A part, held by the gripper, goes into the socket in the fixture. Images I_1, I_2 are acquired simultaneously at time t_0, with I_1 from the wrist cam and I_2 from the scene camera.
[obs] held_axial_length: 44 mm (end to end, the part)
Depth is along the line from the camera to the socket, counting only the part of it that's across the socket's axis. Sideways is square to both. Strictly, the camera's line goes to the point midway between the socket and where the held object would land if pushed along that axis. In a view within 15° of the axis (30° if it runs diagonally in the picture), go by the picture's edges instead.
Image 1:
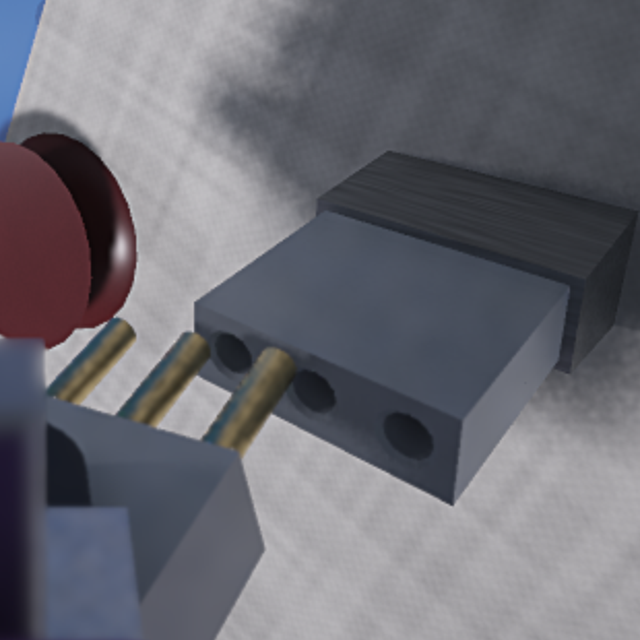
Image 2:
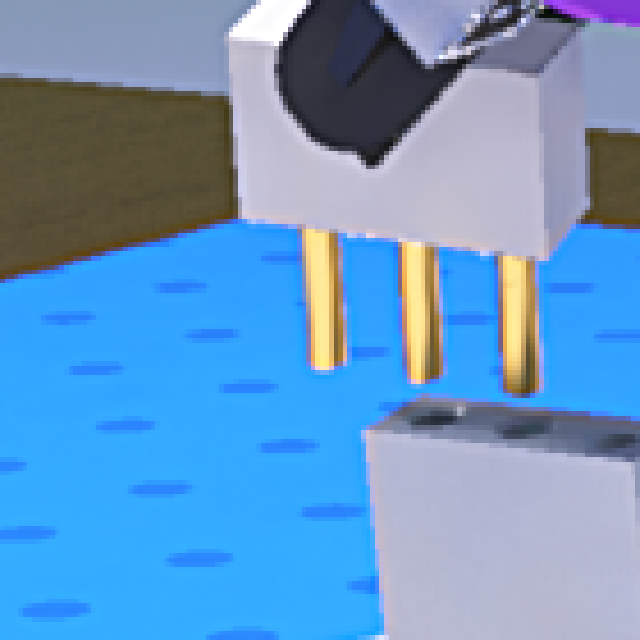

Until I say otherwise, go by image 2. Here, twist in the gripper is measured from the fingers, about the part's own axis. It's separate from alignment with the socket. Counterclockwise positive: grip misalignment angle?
+11°
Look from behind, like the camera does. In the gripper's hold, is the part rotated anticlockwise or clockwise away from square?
It's rotated anticlockwise by 11 degrees.
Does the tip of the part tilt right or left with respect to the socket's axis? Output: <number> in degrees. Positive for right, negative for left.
-2
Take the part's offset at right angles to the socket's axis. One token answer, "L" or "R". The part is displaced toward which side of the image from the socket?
L
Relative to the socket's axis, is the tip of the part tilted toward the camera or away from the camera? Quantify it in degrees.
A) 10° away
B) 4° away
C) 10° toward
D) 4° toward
A
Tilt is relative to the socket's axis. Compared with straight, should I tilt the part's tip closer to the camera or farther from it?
Closer to the camera.
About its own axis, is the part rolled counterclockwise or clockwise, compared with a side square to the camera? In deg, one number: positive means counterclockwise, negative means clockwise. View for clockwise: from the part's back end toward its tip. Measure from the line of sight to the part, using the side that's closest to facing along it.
-25
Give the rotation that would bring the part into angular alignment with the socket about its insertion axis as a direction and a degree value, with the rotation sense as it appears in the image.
clockwise 10 deg
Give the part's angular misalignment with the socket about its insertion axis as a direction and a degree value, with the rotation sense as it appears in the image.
anticlockwise 10 deg
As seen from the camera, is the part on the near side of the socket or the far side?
far
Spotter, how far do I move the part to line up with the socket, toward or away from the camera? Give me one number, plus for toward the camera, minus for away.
+10 mm
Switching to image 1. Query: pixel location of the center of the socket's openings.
(310, 394)
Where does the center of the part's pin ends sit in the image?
(195, 346)
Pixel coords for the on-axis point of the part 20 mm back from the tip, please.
(113, 449)
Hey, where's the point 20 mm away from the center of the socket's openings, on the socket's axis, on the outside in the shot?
(217, 483)
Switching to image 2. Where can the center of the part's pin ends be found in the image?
(424, 373)
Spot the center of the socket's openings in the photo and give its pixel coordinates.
(525, 426)
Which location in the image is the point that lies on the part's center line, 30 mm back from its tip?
(410, 140)
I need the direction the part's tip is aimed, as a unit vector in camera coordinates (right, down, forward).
[0.00, 0.93, 0.38]
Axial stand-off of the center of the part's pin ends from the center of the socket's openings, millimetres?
4 mm
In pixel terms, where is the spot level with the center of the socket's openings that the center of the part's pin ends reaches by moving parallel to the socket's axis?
(428, 406)
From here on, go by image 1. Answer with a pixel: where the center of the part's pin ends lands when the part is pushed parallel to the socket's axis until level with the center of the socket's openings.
(213, 332)
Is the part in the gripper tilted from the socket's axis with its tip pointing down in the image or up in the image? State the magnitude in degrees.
up, 11°
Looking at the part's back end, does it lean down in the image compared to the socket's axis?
yes
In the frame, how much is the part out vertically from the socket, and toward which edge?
13 mm, toward the top edge
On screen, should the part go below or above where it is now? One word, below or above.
below
